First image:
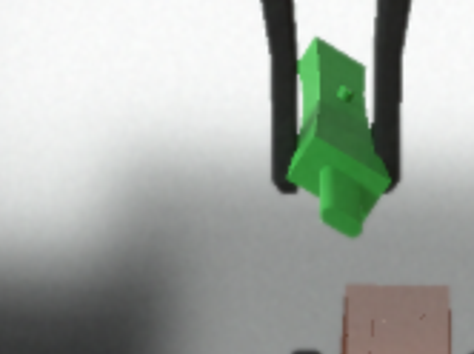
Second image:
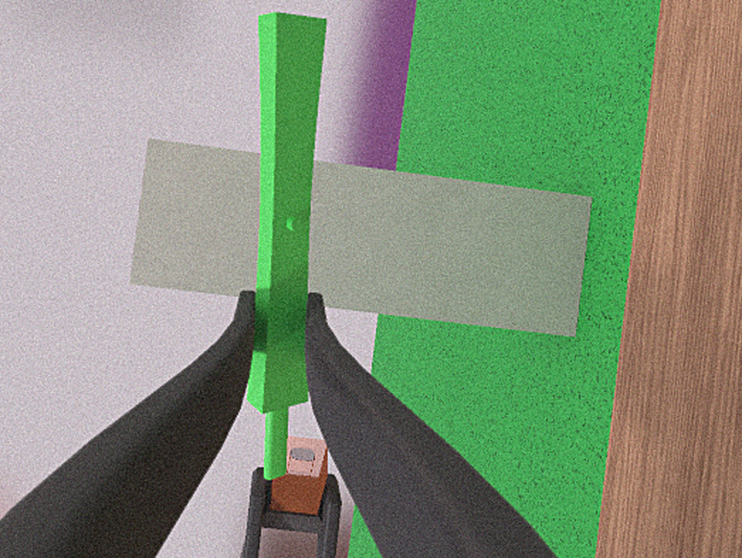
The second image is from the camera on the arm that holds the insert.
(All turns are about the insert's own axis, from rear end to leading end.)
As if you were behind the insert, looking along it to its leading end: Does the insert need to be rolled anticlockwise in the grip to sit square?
no

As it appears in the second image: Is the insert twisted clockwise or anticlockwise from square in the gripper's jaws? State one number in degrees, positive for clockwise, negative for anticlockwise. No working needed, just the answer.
-32.0
